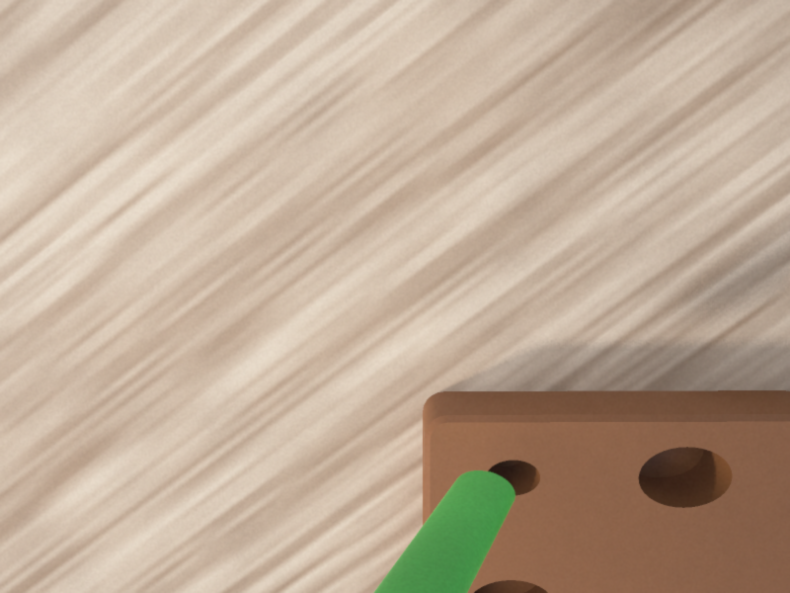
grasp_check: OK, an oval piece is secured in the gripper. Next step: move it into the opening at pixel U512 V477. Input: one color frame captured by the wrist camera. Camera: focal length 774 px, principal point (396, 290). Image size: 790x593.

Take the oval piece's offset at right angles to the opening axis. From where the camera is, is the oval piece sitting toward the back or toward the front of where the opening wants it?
front

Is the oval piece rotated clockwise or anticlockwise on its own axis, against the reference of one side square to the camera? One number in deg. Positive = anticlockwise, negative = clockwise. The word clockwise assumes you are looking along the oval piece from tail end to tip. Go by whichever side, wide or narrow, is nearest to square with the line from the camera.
+26

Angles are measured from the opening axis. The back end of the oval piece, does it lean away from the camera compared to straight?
No

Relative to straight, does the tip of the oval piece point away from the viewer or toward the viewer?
away

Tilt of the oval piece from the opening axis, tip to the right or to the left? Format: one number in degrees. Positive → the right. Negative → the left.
+18

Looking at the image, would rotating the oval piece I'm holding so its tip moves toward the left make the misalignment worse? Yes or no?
No

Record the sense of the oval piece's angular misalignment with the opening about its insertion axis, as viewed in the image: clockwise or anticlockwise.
clockwise

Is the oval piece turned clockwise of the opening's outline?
Yes.

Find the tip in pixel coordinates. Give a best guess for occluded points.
(484, 491)

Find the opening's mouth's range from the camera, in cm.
19.3 cm

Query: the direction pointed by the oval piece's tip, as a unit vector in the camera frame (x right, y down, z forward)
[0.34, -0.14, 0.93]

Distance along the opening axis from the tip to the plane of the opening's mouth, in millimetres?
26.4 mm

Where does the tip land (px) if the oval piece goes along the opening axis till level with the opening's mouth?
(473, 444)

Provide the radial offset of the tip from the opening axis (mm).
12.8 mm
